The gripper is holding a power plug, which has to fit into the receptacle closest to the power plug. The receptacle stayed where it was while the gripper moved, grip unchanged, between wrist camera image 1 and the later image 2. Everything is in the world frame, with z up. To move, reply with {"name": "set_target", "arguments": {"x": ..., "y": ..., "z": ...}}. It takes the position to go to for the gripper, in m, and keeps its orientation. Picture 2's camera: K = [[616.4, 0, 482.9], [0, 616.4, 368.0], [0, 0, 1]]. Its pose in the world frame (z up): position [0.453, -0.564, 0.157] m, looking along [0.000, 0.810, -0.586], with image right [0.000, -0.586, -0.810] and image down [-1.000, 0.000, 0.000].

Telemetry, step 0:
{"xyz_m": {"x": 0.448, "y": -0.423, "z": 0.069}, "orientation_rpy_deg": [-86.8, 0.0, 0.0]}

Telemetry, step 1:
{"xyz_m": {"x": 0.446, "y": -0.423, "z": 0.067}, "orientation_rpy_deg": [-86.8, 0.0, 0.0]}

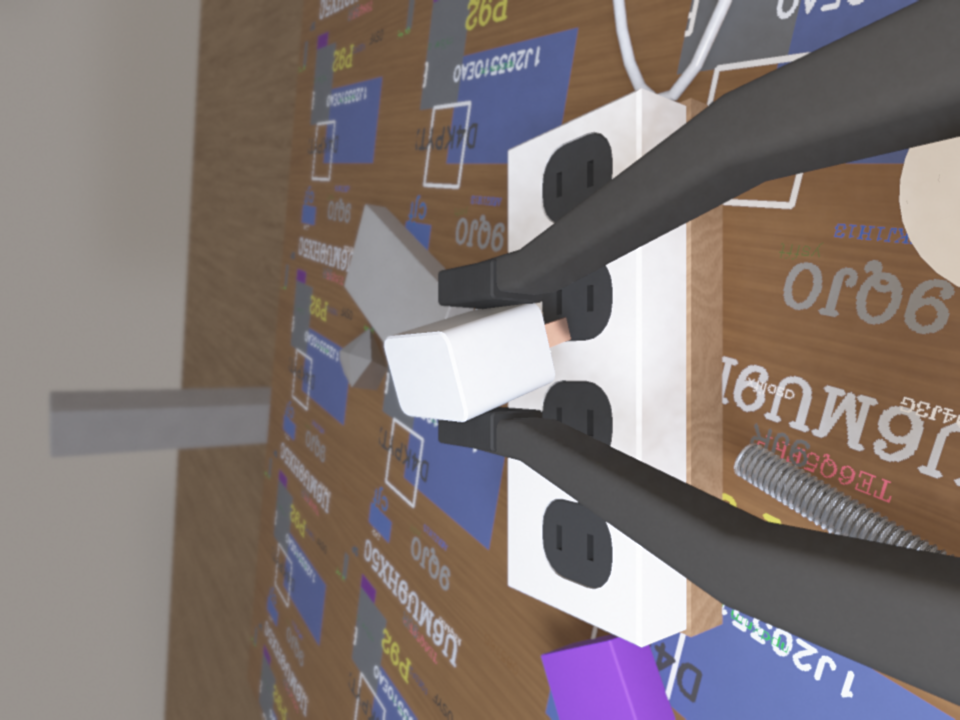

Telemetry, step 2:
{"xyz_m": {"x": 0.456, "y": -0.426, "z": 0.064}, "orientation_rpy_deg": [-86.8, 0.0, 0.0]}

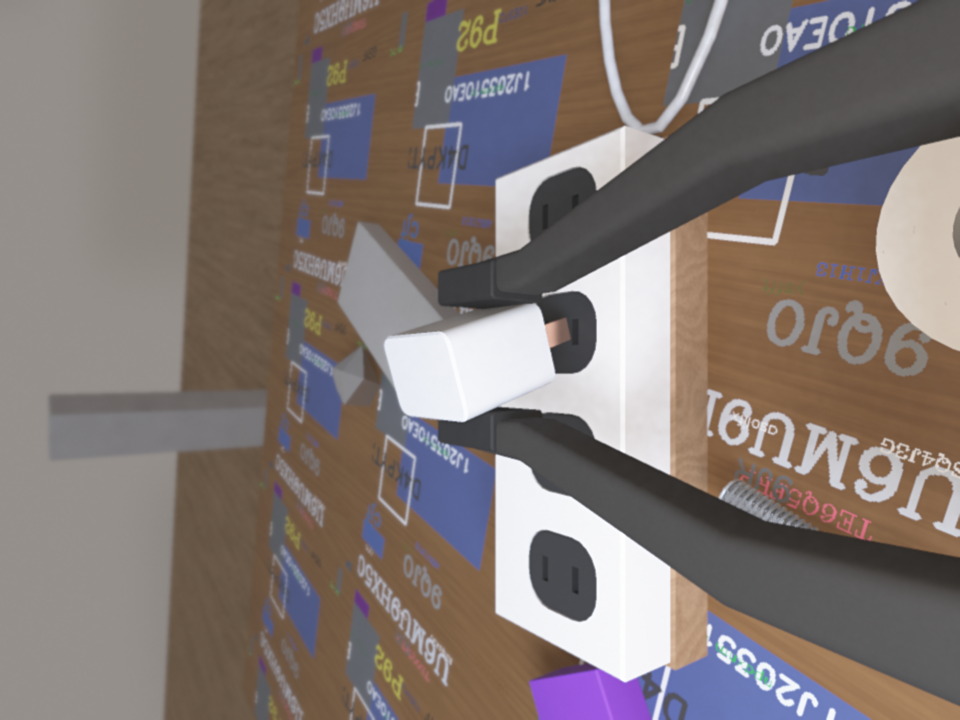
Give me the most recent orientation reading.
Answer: [-86.8, 0.0, 0.0]
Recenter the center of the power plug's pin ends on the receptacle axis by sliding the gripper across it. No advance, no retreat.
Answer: {"name": "set_target", "arguments": {"x": 0.455, "y": -0.427, "z": 0.064}}
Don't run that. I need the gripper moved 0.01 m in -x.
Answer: {"name": "set_target", "arguments": {"x": 0.446, "y": -0.426, "z": 0.064}}
